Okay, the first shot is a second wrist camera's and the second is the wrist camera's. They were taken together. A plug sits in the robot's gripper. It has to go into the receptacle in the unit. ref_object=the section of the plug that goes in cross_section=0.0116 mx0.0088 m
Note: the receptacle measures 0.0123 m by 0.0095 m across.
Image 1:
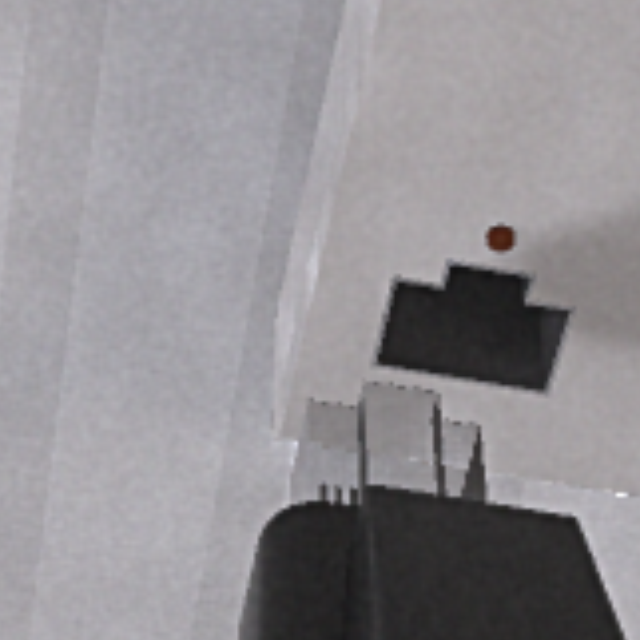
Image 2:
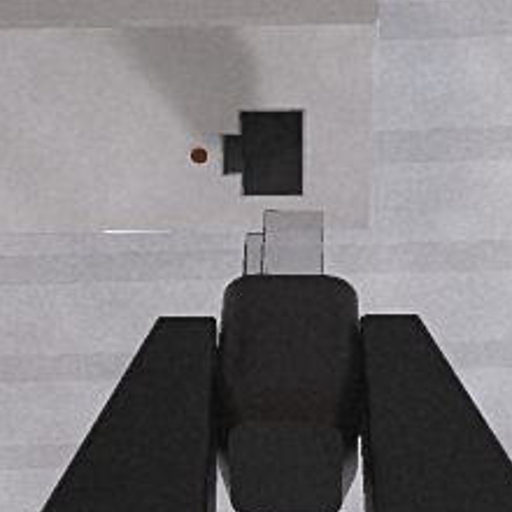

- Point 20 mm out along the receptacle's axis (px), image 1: (479, 524)
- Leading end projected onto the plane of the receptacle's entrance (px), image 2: (293, 191)
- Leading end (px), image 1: (384, 449)
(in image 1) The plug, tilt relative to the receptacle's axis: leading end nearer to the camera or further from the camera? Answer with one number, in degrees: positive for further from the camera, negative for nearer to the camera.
2
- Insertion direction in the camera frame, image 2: [0.01, -0.61, 0.79]
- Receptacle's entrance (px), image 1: (472, 337)
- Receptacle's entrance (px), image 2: (272, 153)
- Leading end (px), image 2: (294, 249)
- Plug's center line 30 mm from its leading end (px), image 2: (287, 436)
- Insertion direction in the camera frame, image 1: [0.01, -0.61, 0.79]
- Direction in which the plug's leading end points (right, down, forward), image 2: [0.04, -0.59, 0.80]
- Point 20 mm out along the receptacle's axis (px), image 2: (272, 262)
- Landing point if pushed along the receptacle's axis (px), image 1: (385, 351)
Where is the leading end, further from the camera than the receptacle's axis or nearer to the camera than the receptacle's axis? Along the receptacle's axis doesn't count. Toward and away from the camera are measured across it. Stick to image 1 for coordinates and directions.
Further
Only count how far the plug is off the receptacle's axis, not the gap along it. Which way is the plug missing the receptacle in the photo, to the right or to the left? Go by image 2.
It's missing it to the right.
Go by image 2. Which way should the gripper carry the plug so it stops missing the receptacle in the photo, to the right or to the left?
It should carry it to the left.
